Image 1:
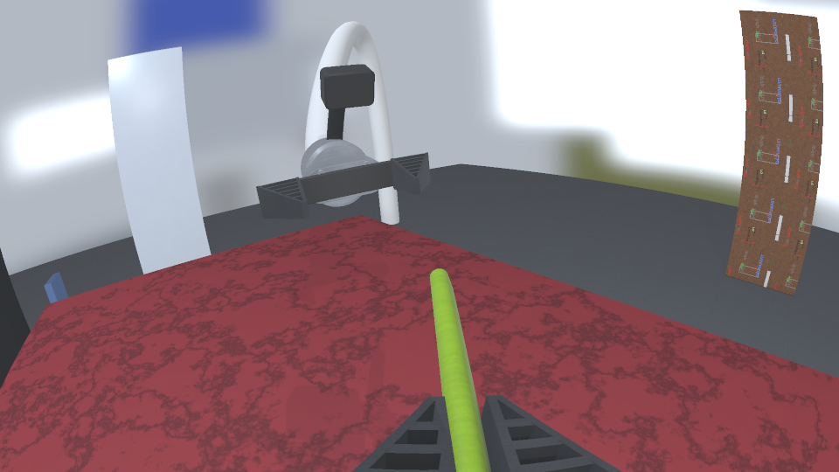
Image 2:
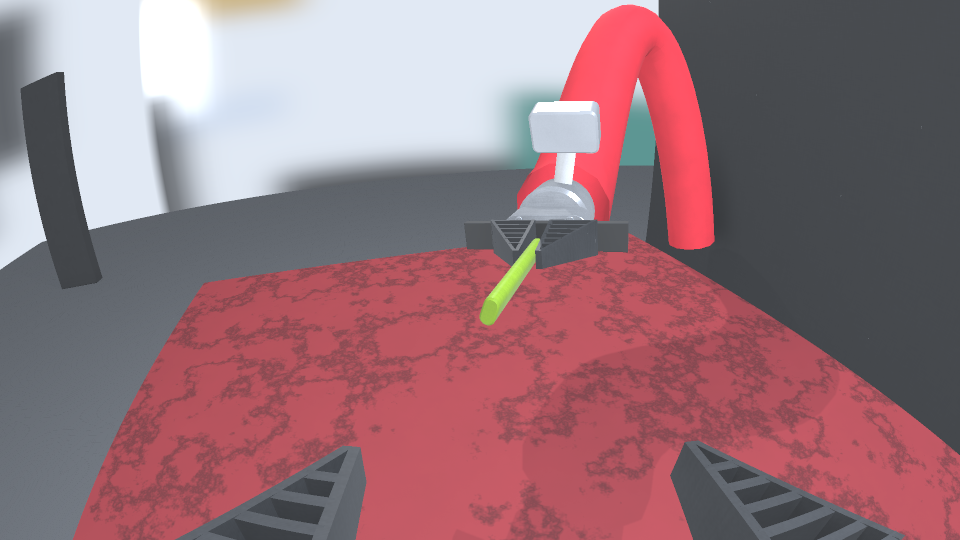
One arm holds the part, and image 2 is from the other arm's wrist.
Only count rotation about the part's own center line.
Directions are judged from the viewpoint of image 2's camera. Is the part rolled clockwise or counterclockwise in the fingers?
clockwise
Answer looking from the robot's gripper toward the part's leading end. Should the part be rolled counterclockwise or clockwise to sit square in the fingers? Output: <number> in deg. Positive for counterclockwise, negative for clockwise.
-22
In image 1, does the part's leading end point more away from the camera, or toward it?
away
